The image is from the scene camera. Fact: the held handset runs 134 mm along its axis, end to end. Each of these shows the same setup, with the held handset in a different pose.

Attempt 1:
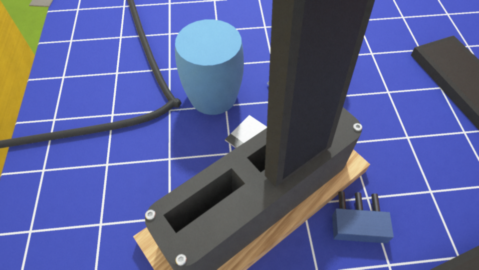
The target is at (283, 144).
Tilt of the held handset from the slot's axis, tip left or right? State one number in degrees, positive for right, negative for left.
+2
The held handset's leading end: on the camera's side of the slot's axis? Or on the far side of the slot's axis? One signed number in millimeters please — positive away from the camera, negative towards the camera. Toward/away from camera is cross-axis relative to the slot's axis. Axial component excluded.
-11.1
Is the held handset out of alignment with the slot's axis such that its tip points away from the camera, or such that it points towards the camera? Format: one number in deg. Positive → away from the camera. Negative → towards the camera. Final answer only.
-2
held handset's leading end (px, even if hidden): (298, 162)

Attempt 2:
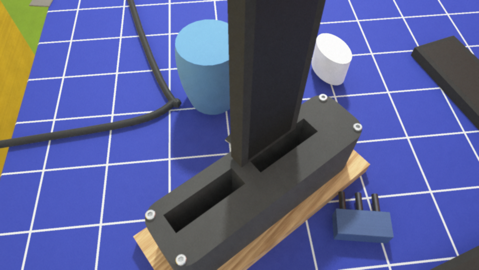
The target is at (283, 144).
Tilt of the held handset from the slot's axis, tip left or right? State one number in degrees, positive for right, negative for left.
0
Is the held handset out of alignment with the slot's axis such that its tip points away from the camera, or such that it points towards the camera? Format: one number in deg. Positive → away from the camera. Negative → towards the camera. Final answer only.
0
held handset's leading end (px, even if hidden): (263, 143)

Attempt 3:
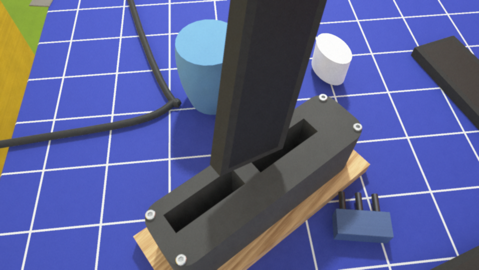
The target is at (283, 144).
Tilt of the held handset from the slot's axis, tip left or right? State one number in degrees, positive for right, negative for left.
-6
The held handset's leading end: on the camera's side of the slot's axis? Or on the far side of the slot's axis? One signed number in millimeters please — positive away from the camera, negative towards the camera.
-22.0
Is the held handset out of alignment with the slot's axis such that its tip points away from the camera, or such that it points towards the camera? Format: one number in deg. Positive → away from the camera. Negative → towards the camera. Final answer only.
-16
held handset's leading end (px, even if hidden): (247, 157)

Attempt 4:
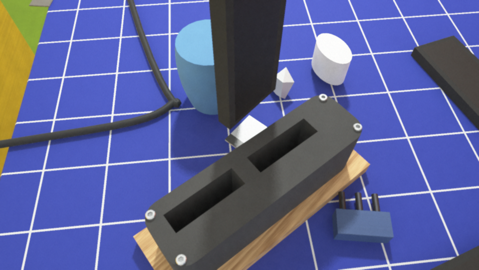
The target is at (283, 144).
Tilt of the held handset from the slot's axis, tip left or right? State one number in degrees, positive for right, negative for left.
0
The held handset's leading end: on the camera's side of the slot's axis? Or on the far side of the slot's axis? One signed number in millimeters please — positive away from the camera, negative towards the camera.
+23.9
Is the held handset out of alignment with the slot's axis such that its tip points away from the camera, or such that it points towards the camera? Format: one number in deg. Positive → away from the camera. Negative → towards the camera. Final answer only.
0
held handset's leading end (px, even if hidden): (247, 106)

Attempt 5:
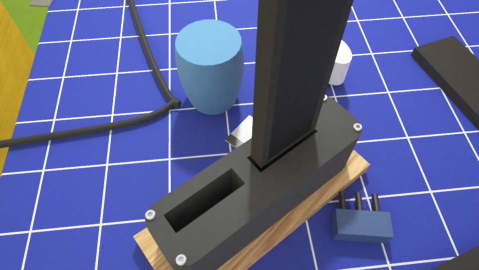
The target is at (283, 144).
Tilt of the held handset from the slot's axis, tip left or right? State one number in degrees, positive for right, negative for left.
0
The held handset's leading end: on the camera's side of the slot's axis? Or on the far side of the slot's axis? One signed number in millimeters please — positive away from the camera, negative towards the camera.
0.0
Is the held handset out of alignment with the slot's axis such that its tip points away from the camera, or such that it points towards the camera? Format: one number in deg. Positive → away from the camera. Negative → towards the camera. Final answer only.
0
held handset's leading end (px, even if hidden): (283, 144)

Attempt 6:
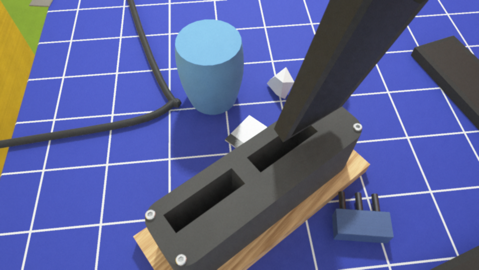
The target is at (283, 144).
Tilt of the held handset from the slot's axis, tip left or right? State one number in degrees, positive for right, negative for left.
-7
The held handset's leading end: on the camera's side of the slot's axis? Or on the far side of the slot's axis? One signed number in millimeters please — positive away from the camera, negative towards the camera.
+14.3
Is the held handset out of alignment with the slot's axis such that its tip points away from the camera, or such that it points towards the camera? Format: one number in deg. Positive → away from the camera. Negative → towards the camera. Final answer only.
+14
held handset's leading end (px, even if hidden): (307, 118)

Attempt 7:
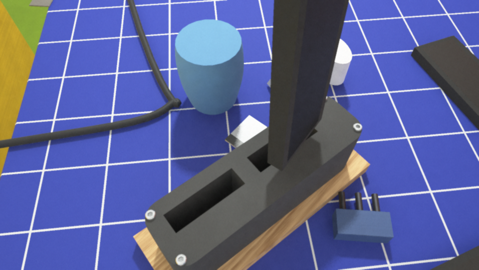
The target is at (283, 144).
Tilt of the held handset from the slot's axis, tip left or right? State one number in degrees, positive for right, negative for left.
+3
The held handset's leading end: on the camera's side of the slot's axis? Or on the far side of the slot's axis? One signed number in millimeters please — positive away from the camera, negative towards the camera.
-2.3
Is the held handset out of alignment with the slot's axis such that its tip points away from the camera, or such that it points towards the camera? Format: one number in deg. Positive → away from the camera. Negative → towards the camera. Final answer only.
0
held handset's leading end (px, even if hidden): (295, 141)

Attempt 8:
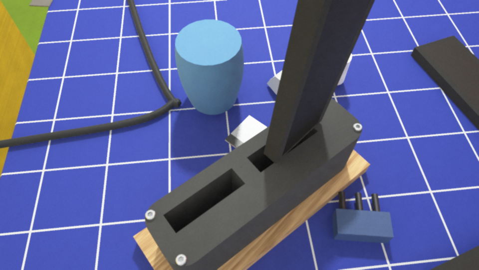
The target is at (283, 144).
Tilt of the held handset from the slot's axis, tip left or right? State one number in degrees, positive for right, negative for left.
-3
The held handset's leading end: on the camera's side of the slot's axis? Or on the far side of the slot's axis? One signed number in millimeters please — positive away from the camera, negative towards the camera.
+6.1
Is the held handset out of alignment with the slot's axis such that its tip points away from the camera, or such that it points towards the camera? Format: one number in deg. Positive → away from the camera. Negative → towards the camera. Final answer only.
+3
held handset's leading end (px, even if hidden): (293, 137)
